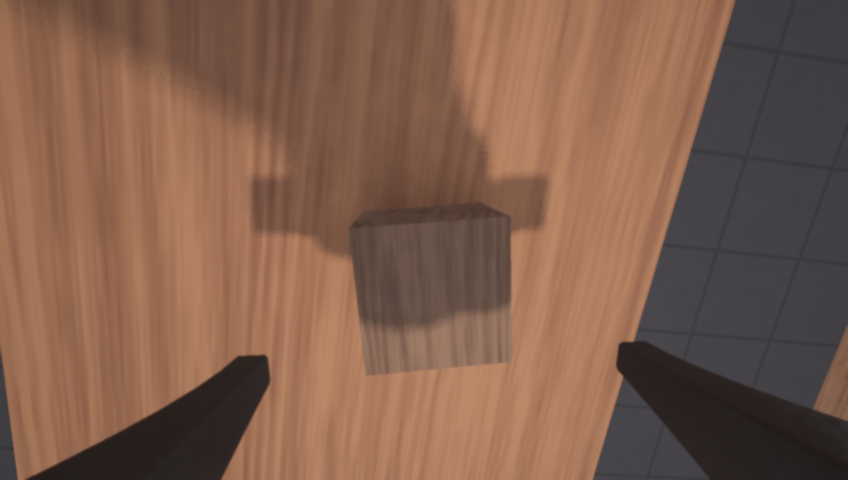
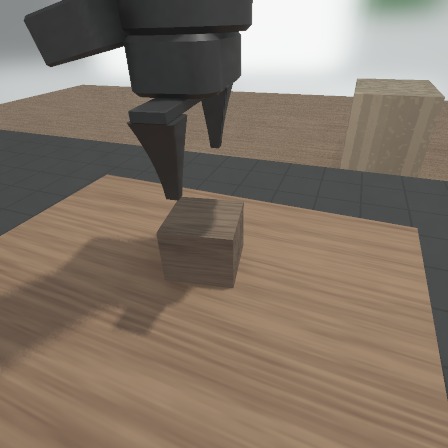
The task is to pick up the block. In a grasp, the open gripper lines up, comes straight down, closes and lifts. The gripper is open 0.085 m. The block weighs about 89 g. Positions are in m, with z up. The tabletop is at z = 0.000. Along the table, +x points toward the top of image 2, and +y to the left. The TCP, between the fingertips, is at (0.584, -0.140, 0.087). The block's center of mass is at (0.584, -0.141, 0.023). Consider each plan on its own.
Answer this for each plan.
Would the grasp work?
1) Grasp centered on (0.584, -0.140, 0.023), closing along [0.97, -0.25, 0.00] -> Yes
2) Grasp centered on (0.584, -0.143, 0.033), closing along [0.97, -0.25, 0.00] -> Yes
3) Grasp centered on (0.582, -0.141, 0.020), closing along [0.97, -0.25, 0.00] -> Yes
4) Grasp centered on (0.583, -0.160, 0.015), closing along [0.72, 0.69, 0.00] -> No
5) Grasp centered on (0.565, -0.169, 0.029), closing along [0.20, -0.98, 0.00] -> No
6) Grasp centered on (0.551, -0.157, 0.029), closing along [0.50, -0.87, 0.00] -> No
